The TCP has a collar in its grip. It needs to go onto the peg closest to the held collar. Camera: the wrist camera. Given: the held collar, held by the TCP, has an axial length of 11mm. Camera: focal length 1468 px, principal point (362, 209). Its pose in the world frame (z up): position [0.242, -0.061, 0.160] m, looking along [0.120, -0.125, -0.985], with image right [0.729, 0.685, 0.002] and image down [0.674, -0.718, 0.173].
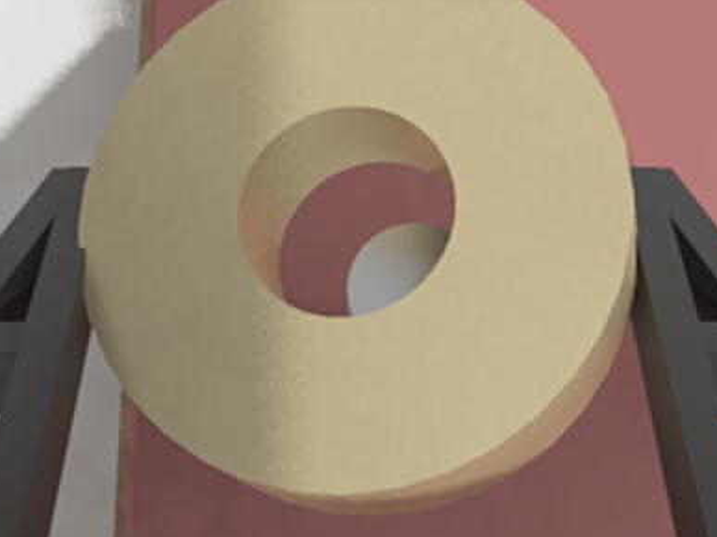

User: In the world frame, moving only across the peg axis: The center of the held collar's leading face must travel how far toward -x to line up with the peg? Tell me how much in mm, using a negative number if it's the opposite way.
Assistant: -3.1
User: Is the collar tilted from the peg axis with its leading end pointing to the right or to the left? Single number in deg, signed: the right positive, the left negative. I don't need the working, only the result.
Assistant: 11.5
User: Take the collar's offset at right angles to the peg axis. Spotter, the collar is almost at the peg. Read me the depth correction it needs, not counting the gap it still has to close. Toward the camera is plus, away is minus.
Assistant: +1.1 mm
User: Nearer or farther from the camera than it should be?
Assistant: farther
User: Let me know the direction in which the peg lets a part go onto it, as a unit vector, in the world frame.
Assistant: [0.34, -0.36, -0.87]
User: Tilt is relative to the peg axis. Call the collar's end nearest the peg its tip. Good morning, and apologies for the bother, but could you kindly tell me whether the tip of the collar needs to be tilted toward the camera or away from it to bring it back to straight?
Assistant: Toward
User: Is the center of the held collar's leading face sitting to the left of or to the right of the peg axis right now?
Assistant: Left
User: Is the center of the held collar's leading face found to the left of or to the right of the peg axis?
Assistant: Left
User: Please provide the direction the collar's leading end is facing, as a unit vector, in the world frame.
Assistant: [0.47, -0.21, -0.86]
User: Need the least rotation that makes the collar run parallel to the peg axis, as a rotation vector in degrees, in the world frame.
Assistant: [-7, 7, -6]
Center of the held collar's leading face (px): (376, 256)
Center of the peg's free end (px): (417, 289)
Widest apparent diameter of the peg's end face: 140 px
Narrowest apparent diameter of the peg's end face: 133 px
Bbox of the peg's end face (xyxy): [348, 223, 487, 356]
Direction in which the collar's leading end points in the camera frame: [0.20, 0.32, 0.93]
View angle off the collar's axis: 20.3°
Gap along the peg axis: 3.9 mm
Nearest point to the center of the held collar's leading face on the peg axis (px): (419, 273)
